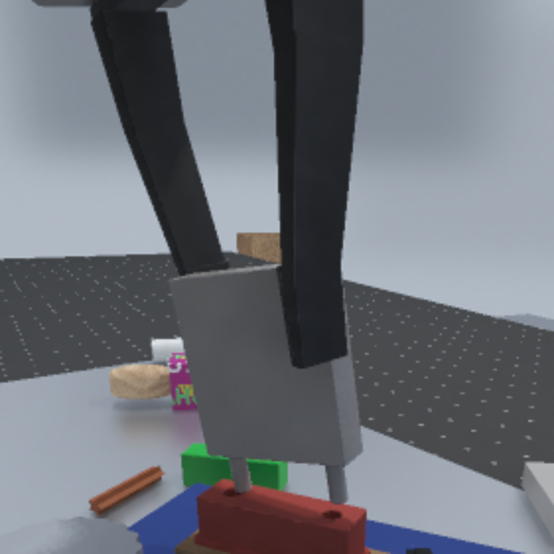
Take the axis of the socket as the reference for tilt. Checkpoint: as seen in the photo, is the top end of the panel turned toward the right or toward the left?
left

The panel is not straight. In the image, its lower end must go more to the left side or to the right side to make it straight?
left

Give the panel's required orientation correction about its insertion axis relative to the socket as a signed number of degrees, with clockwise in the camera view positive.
-6°

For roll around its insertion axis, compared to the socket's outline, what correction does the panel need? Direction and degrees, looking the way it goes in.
Counterclockwise 6°

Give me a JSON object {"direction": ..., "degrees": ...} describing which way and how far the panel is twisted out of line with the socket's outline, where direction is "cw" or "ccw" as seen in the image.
{"direction": "cw", "degrees": 6}

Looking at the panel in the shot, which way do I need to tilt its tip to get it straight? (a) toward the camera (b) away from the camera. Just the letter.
b

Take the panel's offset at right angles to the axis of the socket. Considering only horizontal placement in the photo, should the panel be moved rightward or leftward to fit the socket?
It should be moved leftward.

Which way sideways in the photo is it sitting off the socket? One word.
right

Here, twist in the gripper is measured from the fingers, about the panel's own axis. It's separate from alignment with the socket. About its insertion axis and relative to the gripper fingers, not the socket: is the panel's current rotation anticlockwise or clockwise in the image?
anticlockwise

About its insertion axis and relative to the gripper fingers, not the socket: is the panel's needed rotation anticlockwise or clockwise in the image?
clockwise
